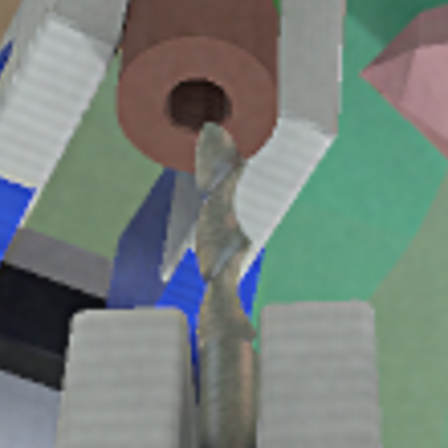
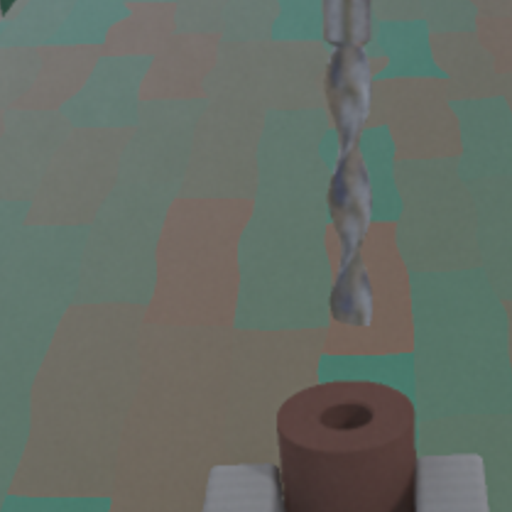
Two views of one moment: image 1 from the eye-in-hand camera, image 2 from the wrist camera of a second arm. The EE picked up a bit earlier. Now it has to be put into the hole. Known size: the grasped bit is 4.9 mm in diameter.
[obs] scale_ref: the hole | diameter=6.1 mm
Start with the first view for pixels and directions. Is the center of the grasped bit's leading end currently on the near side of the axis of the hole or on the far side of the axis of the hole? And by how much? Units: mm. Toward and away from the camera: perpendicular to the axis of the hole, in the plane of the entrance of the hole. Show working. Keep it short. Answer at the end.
The first view: leading end at [220, 141], hole at [197, 106]
The second view: leading end at [351, 320], hole at [345, 414]
Let g be the gap along the axis, d the offset away from the first view's camera, and s the offset to the right in the first view
s ≈ 2.4 mm
In the first view it looks 3.1 mm out along the axis: 0.55 g + 0.83 d - 0.01 s = 3.1
In the second view it looks 10.7 mm out along the axis: 0.86 g - 0.49 d + 0.16 s = 10.7
Solving: g = 10.3 mm, d = -3.0 mm
So: 3.0 mm to the near side
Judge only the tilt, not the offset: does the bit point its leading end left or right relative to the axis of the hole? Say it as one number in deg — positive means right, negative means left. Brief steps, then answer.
Leading end at [220, 141]
30 mm back along its center line: [227, 346]
If it were straight, that would be at [209, 350]
The difference has a component of 17.0 px right
At about 12.42 px/mm, that's 17.0 / 12.42 = 1.4 mm
Its back end leans asin(1.4 / 30) = 3° that way, so its leading end points left
So: -3
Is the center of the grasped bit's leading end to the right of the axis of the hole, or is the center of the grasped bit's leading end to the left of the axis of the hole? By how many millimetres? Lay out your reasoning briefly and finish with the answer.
Leading end at [220, 141], hole at [197, 106]
Gap along the axis ≈ 10.3 mm
Pushed straight in, it lands at [223, 81]
Its miss has a component of 24.3 px right
Scale that way ≈ 10.22 px/mm
Offset = 24.3 / 10.22 = 2.4 mm
So: 2.4 mm right
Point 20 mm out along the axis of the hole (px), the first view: [189, 228]
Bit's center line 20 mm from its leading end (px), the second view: [349, 150]
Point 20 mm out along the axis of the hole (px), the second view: [336, 256]
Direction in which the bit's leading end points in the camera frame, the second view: [-0.03, 0.88, 0.47]
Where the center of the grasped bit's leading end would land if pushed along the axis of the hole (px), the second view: [355, 397]
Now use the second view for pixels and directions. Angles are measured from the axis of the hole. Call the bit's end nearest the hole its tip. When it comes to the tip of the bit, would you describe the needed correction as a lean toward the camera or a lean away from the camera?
Away
